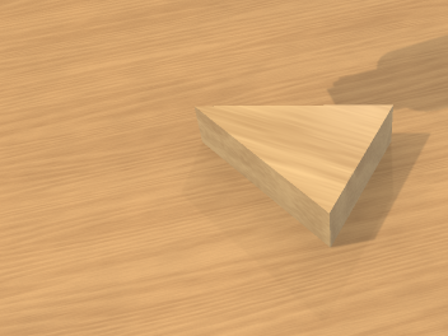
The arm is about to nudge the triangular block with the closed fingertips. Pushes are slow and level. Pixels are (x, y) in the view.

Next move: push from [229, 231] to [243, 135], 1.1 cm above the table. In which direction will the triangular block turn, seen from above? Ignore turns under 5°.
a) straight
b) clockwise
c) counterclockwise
b
